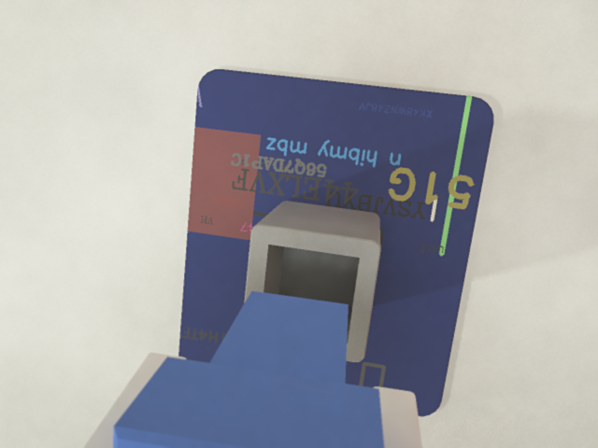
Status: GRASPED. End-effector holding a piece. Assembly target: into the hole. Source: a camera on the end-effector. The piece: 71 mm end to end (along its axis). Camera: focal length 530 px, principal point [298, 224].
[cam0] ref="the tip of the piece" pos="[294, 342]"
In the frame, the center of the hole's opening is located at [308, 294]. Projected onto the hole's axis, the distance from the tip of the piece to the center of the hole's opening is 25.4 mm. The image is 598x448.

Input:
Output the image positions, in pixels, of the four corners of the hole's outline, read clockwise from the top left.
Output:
[268, 244], [359, 257], [347, 344], [259, 329]
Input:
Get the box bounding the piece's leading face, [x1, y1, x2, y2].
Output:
[243, 290, 348, 393]
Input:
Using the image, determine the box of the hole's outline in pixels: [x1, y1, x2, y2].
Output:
[259, 244, 359, 344]
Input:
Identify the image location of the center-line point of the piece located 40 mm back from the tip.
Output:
[270, 431]
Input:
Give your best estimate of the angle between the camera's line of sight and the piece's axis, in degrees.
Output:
25°
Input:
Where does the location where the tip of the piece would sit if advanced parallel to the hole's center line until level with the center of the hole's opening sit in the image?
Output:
[306, 309]
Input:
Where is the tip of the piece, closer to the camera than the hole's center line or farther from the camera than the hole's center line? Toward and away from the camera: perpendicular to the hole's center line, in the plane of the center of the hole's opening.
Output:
farther
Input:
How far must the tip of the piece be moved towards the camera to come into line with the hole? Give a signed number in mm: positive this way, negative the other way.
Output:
4.7
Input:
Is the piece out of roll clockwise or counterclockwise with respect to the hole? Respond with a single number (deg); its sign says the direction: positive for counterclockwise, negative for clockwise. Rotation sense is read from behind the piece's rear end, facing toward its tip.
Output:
0
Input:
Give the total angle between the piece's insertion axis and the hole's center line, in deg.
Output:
2°
